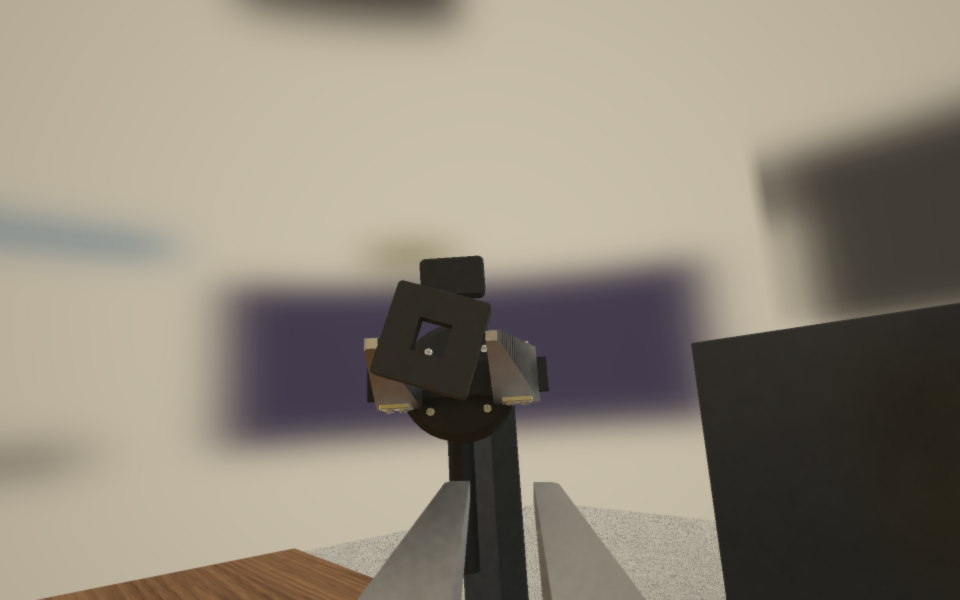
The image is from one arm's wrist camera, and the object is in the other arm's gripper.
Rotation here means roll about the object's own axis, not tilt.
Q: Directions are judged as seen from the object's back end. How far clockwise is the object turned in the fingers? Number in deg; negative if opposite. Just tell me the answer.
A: -19
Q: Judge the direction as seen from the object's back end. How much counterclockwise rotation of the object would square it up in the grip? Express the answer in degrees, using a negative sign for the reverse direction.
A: -19
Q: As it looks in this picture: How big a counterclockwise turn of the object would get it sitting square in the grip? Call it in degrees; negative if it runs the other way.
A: 19
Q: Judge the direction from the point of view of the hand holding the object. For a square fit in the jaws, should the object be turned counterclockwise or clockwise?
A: Clockwise
